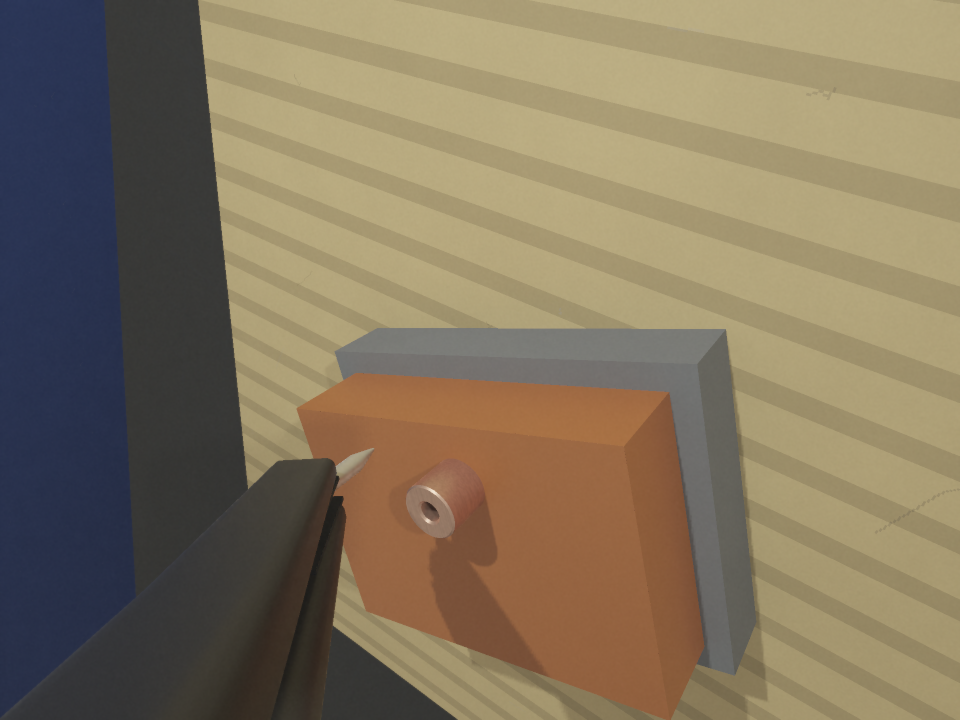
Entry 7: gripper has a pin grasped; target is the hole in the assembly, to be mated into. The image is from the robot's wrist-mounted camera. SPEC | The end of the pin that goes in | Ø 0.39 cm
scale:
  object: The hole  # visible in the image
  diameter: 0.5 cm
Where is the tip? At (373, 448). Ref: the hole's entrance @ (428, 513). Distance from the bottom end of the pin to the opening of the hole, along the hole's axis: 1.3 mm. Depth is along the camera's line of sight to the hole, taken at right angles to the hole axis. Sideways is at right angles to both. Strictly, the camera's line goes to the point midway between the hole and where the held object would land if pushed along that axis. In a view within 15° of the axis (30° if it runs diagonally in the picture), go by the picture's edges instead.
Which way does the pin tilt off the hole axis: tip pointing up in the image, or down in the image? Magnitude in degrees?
Up, 2 degrees
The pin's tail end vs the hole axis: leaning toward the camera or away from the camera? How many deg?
Toward, 2 degrees
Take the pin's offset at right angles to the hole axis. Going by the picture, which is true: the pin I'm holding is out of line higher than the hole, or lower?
higher
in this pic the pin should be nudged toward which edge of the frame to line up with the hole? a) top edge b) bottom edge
b
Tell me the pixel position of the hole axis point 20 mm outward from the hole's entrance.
(365, 570)
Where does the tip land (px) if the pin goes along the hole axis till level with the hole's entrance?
(377, 446)
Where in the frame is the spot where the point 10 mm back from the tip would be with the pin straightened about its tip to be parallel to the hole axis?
(340, 473)
